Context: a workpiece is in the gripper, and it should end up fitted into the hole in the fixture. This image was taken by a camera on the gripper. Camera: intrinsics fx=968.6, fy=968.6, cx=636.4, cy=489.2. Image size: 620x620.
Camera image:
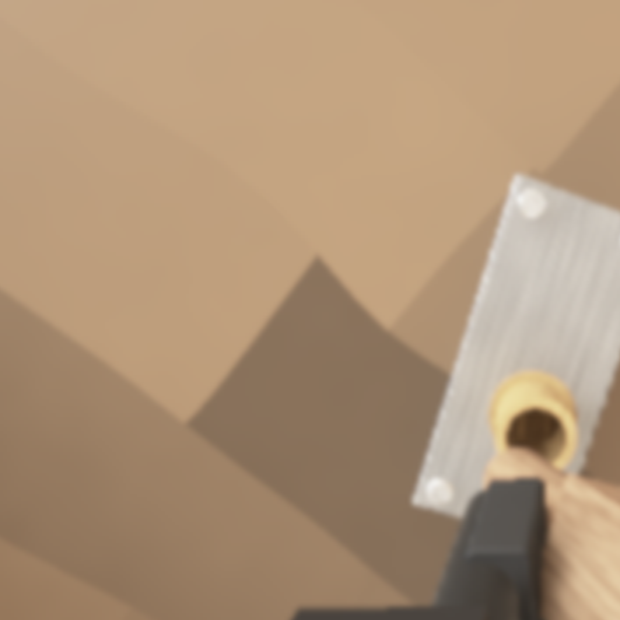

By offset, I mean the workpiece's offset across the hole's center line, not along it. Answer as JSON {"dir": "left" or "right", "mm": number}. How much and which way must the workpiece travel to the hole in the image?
{"dir": "right", "mm": 4.5}
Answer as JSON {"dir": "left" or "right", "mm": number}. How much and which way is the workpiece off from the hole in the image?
{"dir": "left", "mm": 4.5}
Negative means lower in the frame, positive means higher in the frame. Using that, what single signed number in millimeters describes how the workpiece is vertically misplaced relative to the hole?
-3.0 mm
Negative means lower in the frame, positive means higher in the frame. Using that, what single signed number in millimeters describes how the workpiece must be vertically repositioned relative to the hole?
+3.0 mm
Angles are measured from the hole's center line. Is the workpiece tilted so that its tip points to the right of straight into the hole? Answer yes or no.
no
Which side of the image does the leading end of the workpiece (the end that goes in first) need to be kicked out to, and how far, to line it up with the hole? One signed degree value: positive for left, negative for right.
-14.8°
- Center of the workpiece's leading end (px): (516, 480)
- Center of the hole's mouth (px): (536, 438)
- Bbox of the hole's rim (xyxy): [504, 406, 567, 468]
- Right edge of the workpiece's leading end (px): (548, 477)
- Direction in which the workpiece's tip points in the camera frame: [-0.37, -0.21, 0.90]
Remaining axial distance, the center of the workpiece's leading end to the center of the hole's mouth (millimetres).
Hard to tell when looking along the axis: roughly 12 to 35 mm. A look from the side would help.
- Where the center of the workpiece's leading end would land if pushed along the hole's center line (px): (515, 451)
